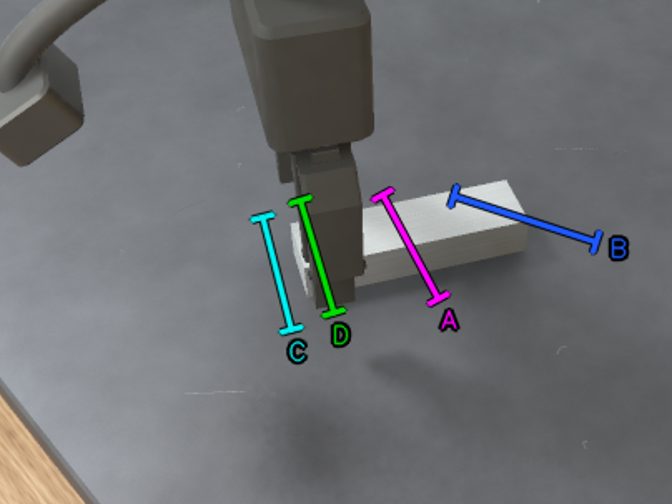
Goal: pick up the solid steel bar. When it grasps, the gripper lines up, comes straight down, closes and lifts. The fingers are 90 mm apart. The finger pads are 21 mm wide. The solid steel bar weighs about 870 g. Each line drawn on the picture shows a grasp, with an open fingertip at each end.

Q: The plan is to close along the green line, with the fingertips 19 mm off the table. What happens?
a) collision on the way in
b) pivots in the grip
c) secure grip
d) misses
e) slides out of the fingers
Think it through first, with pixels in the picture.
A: Open fingertips: (300, 200) and (333, 312)
Way in: clear.
The fingers overlap it by 5 mm from their tips.
Width at the pads: 36 mm
Once gripped, the pads press on it head-on.
Weight: about 870 g
Center of mass: (409, 237), 56 mm horizontally from the middle of where it's gripped
That's more twist than the pads can resist.
Answer: b
